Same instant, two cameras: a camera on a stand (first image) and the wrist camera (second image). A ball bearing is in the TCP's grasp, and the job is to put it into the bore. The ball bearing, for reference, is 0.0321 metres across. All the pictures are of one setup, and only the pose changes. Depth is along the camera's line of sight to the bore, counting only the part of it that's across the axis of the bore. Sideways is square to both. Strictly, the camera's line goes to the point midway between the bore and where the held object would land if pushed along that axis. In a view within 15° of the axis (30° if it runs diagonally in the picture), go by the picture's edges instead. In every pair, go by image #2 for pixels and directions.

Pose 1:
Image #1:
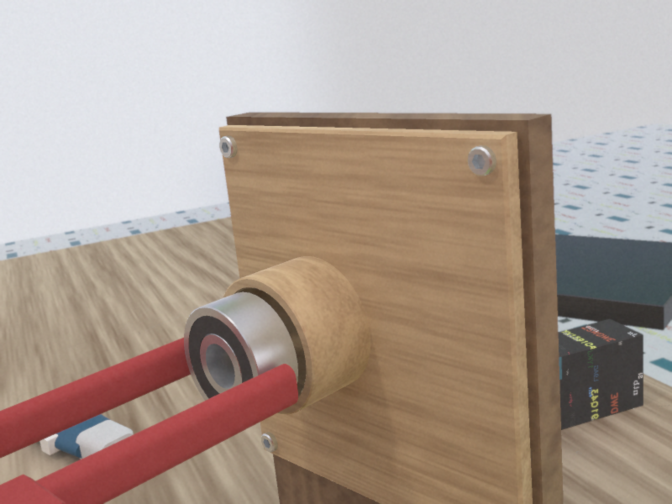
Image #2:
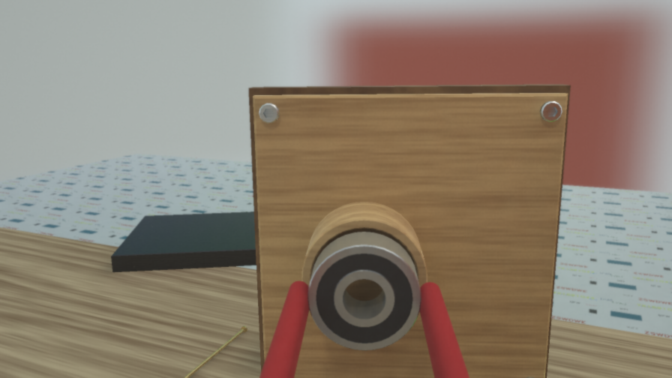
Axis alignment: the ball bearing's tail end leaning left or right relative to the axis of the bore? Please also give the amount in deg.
0 degrees

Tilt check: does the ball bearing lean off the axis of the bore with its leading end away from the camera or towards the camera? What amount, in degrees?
0 degrees

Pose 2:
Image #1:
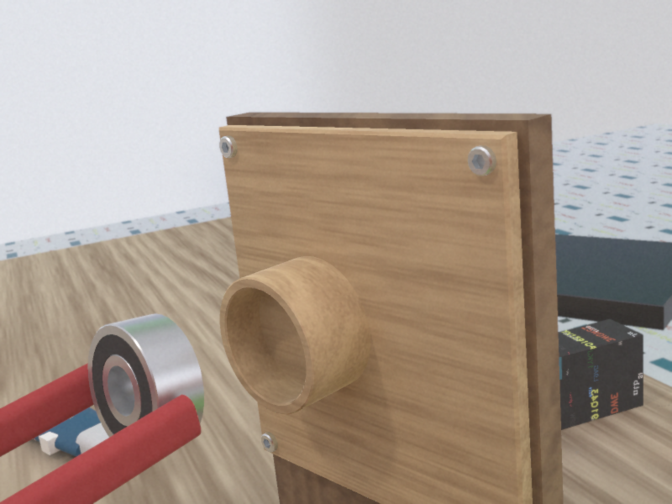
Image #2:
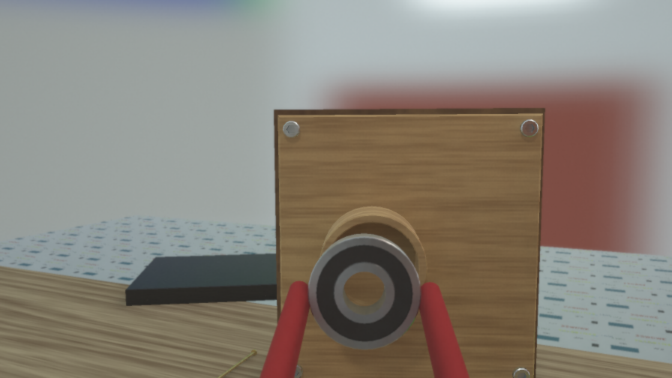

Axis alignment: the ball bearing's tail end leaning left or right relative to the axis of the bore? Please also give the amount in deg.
0 degrees

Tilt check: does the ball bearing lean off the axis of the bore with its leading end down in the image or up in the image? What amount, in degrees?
7 degrees down

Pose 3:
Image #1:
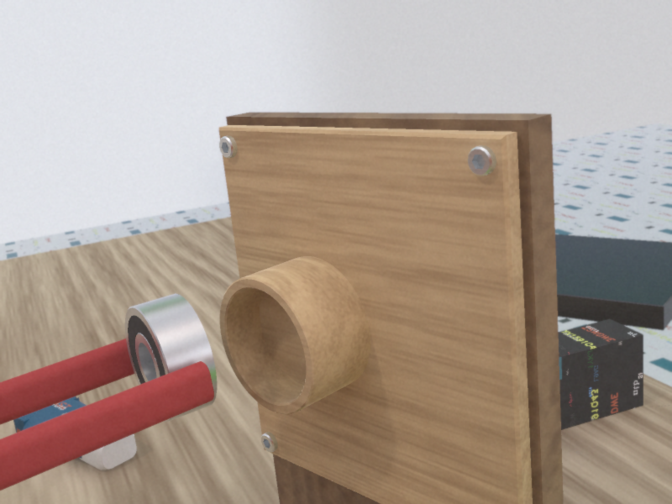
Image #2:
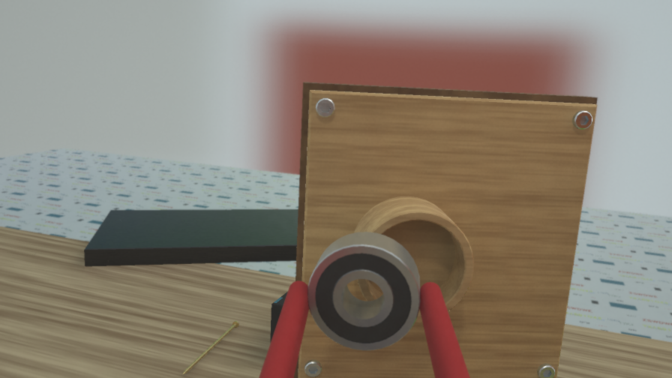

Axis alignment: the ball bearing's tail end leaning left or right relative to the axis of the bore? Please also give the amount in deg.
11 degrees left

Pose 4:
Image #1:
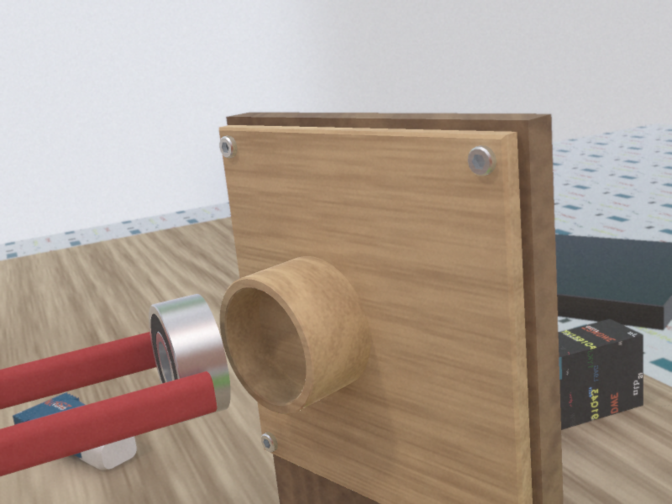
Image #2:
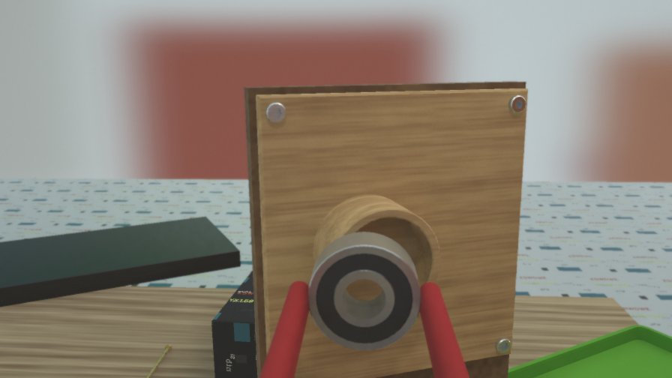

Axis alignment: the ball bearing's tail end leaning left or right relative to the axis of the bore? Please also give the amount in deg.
19 degrees left

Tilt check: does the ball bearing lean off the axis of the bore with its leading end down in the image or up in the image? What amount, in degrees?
1 degree up
